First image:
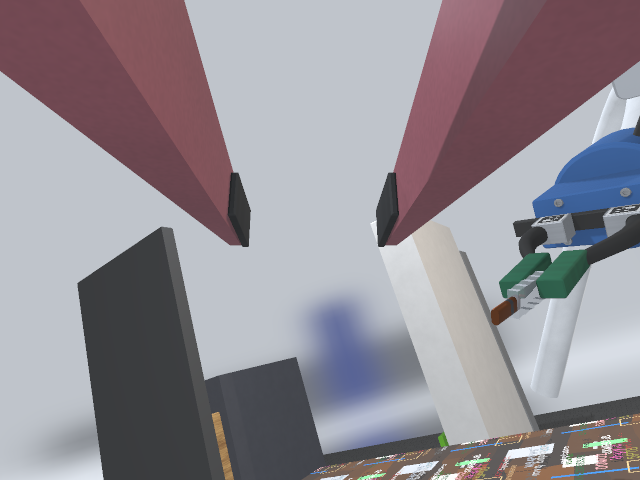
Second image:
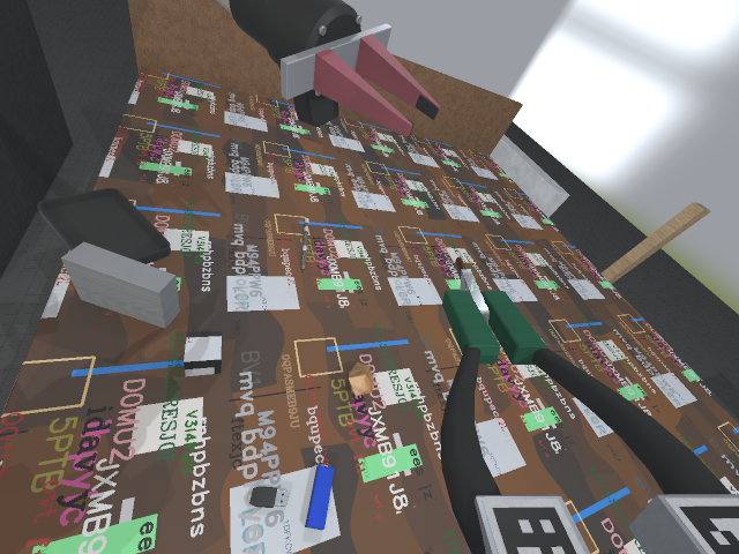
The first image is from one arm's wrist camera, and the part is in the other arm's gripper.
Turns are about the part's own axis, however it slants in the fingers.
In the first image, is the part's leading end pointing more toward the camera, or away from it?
toward
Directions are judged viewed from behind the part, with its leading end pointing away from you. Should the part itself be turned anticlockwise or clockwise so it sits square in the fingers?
clockwise
